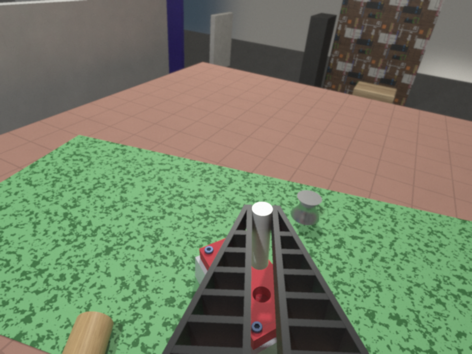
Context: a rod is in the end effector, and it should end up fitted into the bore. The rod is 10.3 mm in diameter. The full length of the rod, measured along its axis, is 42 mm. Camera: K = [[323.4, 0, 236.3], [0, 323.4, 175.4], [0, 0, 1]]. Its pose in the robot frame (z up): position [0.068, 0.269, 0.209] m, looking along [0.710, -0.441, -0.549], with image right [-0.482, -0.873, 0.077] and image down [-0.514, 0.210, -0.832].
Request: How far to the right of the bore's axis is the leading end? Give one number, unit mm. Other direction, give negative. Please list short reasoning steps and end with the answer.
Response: Leading end at (259, 262), bore at (261, 294)
Gap along the axis ≈ 31.0 mm
Pushed straight in, it lands at (257, 294)
Its miss has a component of 4.0 px left
Scale that way ≈ 1.58 px/mm
Offset = 4.0 / 1.58 = 2.5 mm
Answer: -2.5
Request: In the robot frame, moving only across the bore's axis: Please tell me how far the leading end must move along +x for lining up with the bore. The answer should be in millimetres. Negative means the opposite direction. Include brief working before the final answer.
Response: Move right ≈ 2.5 mm, along [-0.58, -0.81, 0.08]
Move to the far side ≈ 0.4 mm, along [0.82, -0.57, 0.05]
x: 2.5 × -0.58 + 0.4 × 0.82 = -1.1 mm
Answer: -1.1
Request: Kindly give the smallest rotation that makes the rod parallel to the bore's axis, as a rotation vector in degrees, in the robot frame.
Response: [0, 0, 0]
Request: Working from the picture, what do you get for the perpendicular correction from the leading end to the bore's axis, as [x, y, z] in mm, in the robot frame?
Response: [-1.2, -2.3, 0.2]
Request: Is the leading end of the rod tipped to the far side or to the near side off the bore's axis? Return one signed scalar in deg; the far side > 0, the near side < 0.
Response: 0
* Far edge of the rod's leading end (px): (259, 255)
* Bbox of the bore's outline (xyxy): [252, 286, 270, 302]
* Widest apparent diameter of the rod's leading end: 18 px
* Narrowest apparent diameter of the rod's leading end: 14 px
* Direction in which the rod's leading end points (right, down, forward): [0.01, 0.81, 0.59]
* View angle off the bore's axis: 34°
